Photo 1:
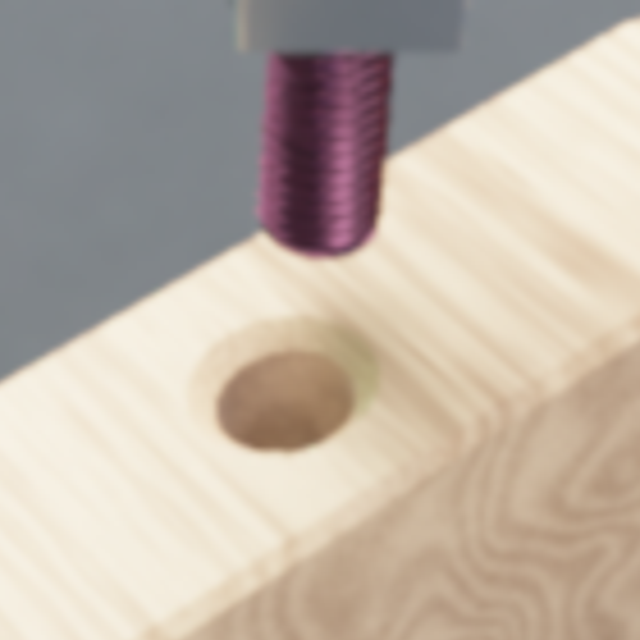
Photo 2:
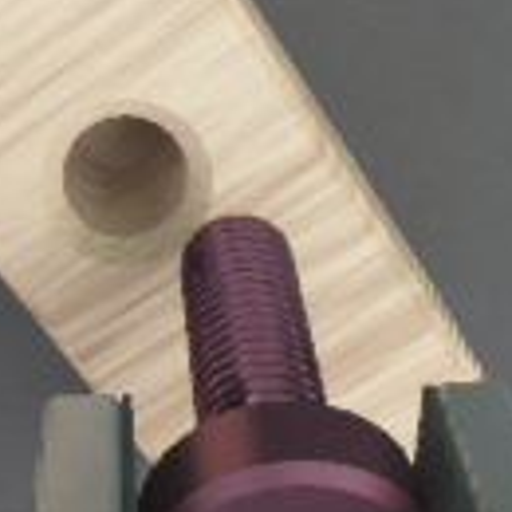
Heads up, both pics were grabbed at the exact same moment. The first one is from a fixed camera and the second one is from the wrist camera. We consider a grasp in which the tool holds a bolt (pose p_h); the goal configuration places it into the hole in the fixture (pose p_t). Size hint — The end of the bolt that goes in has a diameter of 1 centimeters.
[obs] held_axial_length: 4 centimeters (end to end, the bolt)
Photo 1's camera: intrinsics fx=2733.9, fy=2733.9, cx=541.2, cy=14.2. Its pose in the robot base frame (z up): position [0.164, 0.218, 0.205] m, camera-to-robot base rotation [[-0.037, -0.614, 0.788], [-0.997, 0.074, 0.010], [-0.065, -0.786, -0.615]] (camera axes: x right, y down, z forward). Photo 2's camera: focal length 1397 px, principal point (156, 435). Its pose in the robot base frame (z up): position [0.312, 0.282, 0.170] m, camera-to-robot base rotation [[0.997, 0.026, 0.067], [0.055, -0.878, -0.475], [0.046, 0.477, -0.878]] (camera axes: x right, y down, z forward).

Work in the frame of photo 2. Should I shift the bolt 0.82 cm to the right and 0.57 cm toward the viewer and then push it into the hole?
Not yet. That move goes the wrong way. Tilt the bolt's tail end 9.2 deg toward the viewer, pivoting on its tip. Move the bolt 0.82 cm to the left and 0.57 cm toward the viewer. Then guide it straight in.
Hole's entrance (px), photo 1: (282, 384)
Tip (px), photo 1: (320, 222)
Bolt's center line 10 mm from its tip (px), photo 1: (326, 126)
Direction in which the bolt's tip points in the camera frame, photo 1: [-0.10, 0.79, 0.61]
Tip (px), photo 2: (236, 262)
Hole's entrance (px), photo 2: (126, 184)
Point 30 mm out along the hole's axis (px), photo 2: (138, 322)
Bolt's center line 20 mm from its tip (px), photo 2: (259, 403)
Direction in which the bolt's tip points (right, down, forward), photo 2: [-0.04, -0.61, 0.79]
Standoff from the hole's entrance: 0.85 cm
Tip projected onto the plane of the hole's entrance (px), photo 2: (227, 227)
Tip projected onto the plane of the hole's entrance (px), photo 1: (332, 299)
